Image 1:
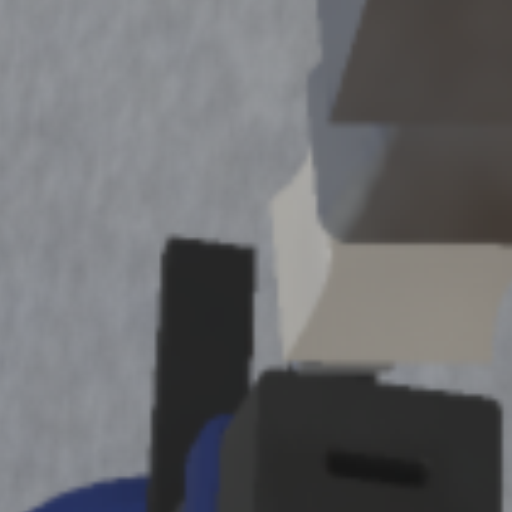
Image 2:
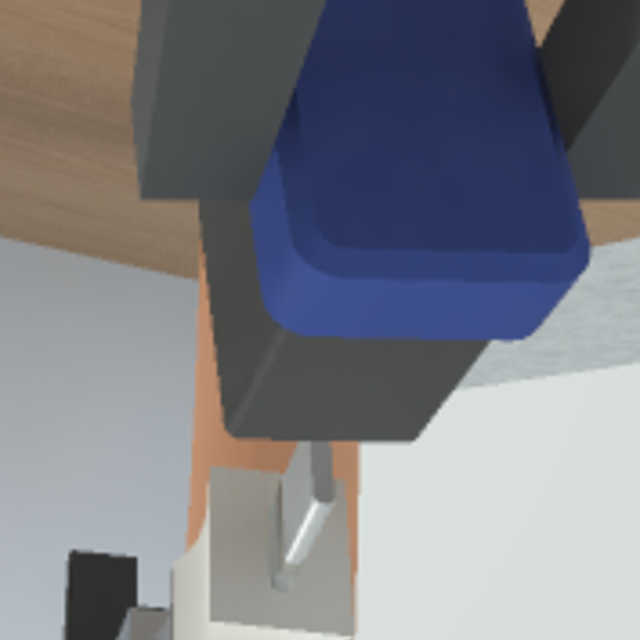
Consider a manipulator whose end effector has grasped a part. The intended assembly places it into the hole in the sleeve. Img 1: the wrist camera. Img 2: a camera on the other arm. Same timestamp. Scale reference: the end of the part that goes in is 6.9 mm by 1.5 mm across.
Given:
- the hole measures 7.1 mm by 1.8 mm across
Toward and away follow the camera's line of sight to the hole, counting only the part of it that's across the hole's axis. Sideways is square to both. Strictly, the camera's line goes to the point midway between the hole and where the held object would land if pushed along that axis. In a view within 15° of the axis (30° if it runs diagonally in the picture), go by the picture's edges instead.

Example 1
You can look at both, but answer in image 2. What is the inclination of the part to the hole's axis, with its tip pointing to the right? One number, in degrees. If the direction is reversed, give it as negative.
-4
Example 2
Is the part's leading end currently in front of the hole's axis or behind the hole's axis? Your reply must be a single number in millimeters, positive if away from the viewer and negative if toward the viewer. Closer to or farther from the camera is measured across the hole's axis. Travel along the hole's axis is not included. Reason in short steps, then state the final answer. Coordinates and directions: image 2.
Image 2: tip at (321, 459), hole at (304, 314)
Image 1: tip at (342, 363), hole at (379, 467)
Let g be the gap along the axis, d the offset away from image 2's camera, and s the offset to the right in image 2
s ≈ 5.6 mm
In image 2 it looks 8.2 mm out along the axis: 0.53 g - 0.85 d + 0.04 s = 8.2
In image 1 it looks 3.4 mm out along the axis: 0.36 g + 0.89 d + 0.29 s = 3.4
Solving: g = 11.1 mm, d = -2.5 mm
Final answer: -2.5
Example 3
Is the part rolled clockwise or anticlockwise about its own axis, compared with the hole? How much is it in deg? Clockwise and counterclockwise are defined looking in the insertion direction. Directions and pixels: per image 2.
6° anticlockwise
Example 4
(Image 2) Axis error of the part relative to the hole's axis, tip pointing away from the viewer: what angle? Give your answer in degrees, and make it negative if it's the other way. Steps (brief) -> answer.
Tip at (321, 459)
30 mm back along its center line: (242, 626)
If it were straight, that would be at (228, 602)
The difference has a component of 12.5 px toward the viewer
At about 11.22 px/mm, that's 12.5 / 11.22 = 1.1 mm
Its rear end leans asin(1.1 / 30) = 2° that way, so its tip points away from the viewer
Final answer: 2
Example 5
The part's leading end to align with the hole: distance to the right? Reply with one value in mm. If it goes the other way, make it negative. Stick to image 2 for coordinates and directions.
-5.6
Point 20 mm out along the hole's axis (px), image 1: (454, 380)
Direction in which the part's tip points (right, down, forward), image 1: [-0.02, 0.56, 0.83]
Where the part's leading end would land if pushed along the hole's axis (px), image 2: (367, 389)
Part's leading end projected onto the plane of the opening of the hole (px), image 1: (307, 411)
